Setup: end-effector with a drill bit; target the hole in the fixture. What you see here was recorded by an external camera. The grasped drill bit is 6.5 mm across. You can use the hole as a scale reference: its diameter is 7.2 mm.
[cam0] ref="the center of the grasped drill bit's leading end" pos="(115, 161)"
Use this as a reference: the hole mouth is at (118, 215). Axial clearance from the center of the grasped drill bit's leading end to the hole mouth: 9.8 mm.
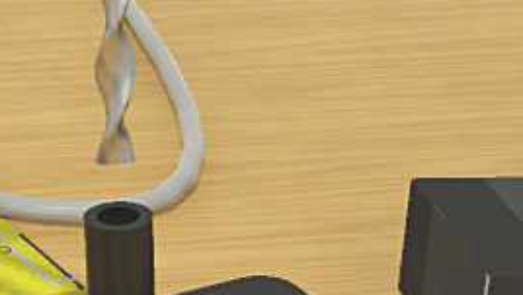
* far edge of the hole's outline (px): (117, 206)
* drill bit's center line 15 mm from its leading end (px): (114, 73)
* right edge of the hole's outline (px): (140, 215)
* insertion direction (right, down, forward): [0.10, 0.91, 0.41]
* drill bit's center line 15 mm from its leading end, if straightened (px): (111, 75)
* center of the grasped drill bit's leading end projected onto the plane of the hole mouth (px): (117, 216)
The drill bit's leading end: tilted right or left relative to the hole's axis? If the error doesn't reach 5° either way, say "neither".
neither
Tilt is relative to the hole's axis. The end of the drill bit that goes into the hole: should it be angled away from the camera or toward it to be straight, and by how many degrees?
Away from the camera, 3°
